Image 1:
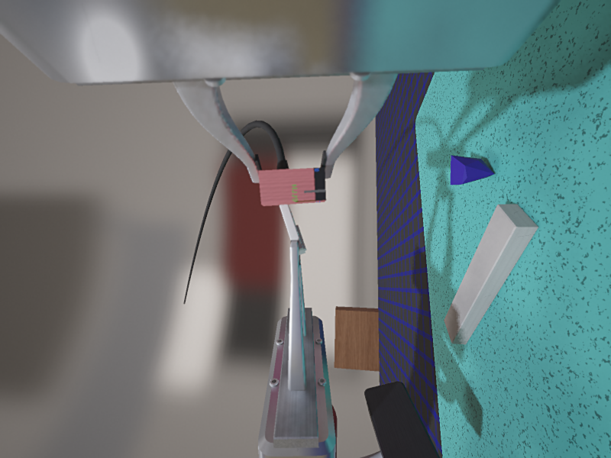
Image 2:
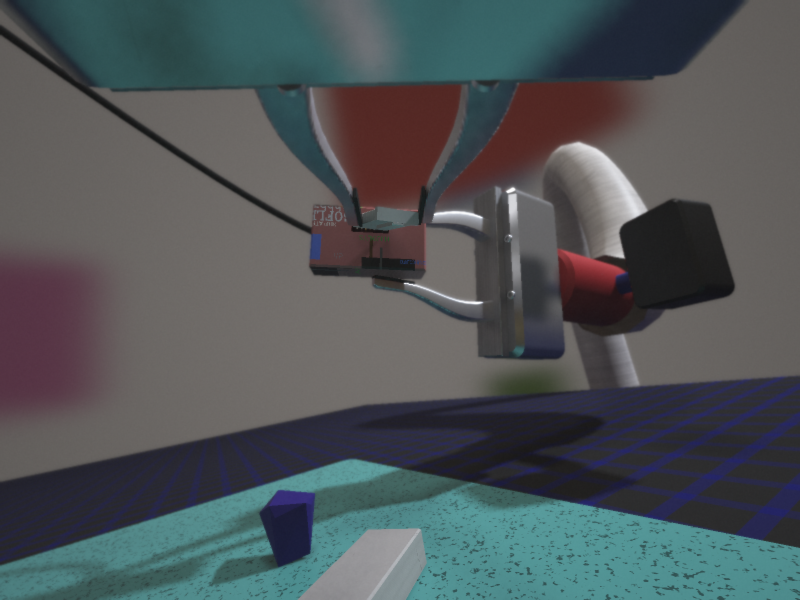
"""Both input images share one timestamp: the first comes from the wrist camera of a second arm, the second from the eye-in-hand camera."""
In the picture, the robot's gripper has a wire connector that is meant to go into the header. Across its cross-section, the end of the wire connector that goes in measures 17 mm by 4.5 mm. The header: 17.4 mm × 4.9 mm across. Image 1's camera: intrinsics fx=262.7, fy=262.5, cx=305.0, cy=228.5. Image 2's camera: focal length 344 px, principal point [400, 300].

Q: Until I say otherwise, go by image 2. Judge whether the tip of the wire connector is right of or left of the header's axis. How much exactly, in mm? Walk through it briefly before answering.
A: Tip at [370, 223], header at [370, 227]
Gap along the axis ≈ 4.4 mm
Pushed straight in, it lands at [370, 227]
Its miss has a component of 0.0 px left
Scale that way ≈ 2.17 px/mm
Offset = 0.0 / 2.17 = 0.0 mm
Answer: 0.0 mm
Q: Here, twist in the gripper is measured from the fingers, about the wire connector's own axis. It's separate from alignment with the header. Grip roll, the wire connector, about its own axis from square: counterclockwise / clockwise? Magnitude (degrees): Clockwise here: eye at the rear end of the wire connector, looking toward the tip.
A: Clockwise, 5 deg
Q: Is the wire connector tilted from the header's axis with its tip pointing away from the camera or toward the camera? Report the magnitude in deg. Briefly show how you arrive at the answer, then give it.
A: Tip at [370, 223]
20 mm back along its center line: [391, 218]
If it were straight, that would be at [370, 202]
The difference has a component of 11.5 px toward the camera
At about 2.34 px/mm, that's 11.5 / 2.34 = 4.9 mm
Its rear end leans asin(4.9 / 20) = 14° that way, so its tip points away from the camera
Answer: Away, 14 deg
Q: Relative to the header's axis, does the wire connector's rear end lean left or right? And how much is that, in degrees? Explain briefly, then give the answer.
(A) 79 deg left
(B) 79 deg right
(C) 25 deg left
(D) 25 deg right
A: Tip at [370, 223]
20 mm back along its center line: [391, 218]
If it were straight, that would be at [370, 202]
The difference has a component of 21.0 px right
At about 2.52 px/mm, that's 21.0 / 2.52 = 8.3 mm
Its rear end leans asin(8.3 / 20) = 25° that way, so its tip points left
Answer: D
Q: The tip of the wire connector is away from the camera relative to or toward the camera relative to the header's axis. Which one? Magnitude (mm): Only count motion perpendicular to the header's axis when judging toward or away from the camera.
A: Toward, 0.1 mm
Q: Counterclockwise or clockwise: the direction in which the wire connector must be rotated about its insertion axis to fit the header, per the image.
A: clockwise
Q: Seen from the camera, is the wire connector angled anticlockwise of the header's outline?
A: Yes
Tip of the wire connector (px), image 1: [285, 208]
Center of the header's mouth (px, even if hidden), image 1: [285, 200]
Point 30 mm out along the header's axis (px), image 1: [288, 252]
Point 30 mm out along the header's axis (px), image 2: [370, 195]
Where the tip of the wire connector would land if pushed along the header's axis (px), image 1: [285, 200]
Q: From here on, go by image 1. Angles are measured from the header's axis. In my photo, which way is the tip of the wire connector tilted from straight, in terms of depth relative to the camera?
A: Away from the camera
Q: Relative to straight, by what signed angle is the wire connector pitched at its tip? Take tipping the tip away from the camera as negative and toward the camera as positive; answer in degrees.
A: -26°
